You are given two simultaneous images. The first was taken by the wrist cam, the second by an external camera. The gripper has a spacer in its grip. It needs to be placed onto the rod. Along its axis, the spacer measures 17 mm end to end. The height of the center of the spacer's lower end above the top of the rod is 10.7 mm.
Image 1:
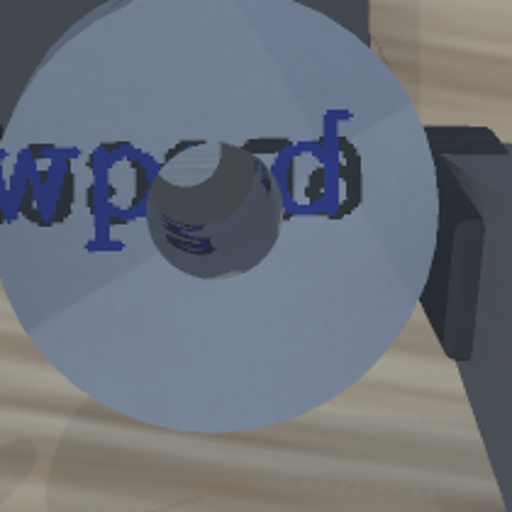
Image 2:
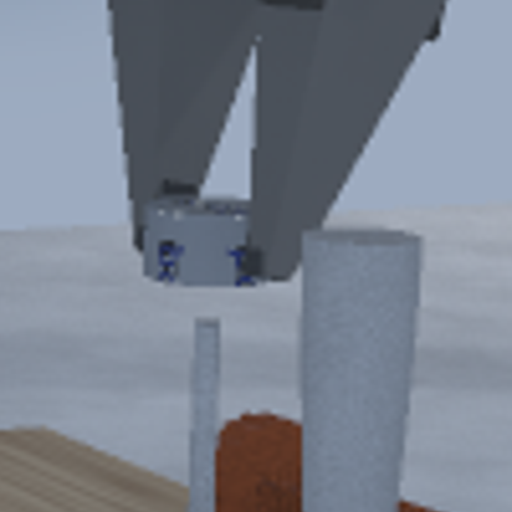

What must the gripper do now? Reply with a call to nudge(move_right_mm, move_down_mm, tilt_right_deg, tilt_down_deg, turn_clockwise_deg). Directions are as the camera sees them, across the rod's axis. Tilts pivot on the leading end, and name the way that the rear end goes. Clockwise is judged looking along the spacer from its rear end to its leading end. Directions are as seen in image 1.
nudge(-0.2, 0.5, 1, 0, 0)
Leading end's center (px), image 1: (197, 167)
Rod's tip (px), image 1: (185, 151)
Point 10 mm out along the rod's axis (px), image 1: (194, 171)
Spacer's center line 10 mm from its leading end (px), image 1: (207, 192)
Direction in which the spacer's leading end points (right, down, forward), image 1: [-0.02, -0.04, 1.00]
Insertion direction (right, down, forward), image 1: [-0.03, -0.04, 1.00]
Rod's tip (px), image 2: (207, 322)
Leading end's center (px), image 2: (207, 276)
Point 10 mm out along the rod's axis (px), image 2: (209, 279)
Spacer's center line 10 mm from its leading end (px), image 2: (209, 233)
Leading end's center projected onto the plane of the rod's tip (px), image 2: (205, 322)
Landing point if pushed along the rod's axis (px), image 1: (187, 146)
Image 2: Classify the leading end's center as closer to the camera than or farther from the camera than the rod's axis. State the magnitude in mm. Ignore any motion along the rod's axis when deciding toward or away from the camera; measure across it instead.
0.2 mm closer
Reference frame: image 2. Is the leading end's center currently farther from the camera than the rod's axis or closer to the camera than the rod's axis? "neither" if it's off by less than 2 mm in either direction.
neither
